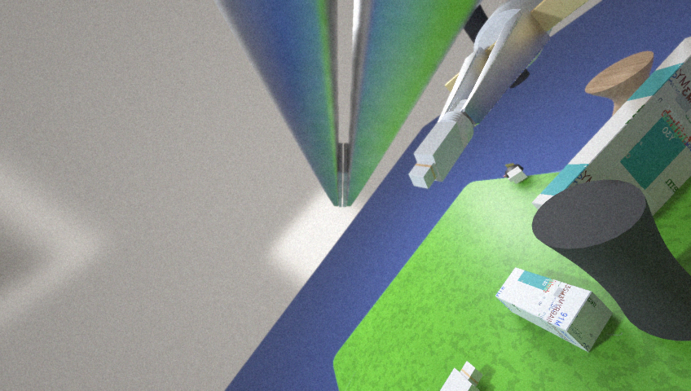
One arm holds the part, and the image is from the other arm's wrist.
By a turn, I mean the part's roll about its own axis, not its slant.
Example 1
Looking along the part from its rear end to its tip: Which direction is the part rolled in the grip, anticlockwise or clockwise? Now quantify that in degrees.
Anticlockwise, 30°
